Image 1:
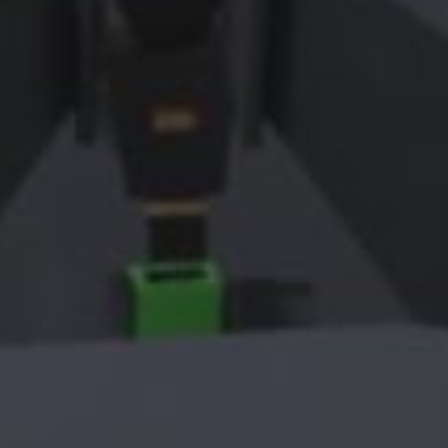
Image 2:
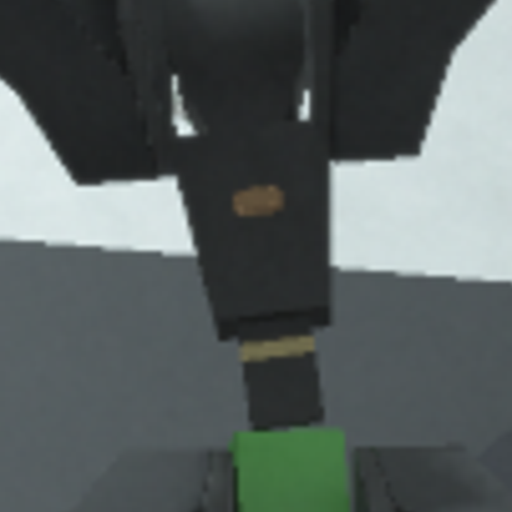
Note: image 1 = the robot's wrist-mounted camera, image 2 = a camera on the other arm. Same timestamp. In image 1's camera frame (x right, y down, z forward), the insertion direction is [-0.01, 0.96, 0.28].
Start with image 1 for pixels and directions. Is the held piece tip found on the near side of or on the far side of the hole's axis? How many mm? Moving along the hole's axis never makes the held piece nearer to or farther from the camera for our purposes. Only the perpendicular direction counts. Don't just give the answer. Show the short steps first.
Image 1: leading end at (178, 259), hole at (175, 275)
Image 2: leading end at (287, 425), hole at (285, 437)
Let g be the gap along the axis, d the offset away from image 1's camera, and s the offset to the right in image 1
s ≈ 0.3 mm
In image 1 it looks 2.0 mm out along the axis: 0.87 g + 0.5 d = 2.0
In image 2 it looks 1.2 mm out along the axis: 0.97 g - 0.23 d + 0.01 s = 1.2
Solving: g = 1.5 mm, d = 1.3 mm
Final answer: far side, 1.3 mm

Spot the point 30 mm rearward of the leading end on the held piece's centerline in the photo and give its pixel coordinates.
(170, 43)

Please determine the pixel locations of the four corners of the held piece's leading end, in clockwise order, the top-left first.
(149, 255), (206, 254), (207, 263), (149, 265)

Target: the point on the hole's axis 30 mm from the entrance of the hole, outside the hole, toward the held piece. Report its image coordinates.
(180, 58)

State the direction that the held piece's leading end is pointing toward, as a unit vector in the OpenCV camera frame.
[0.04, 0.96, 0.29]

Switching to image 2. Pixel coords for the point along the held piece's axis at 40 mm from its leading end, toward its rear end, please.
(239, 68)

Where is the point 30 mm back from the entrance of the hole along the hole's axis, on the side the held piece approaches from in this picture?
(263, 162)

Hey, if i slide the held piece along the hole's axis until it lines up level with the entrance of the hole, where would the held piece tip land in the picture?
(289, 440)

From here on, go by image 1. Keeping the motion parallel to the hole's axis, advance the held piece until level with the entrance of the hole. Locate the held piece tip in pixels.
(177, 269)
